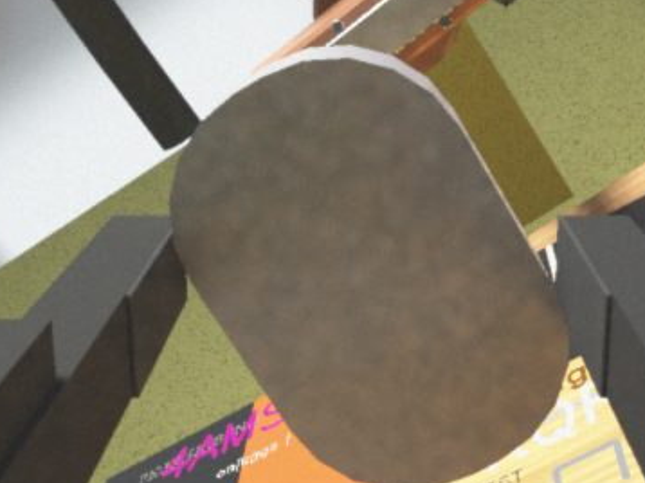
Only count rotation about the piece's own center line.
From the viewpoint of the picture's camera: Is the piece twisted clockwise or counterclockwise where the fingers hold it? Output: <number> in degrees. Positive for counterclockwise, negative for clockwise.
31
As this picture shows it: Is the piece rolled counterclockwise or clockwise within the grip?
counterclockwise
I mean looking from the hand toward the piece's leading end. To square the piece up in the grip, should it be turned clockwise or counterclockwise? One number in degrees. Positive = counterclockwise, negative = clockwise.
-31
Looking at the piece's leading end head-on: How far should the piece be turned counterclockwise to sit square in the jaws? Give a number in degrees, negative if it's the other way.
31
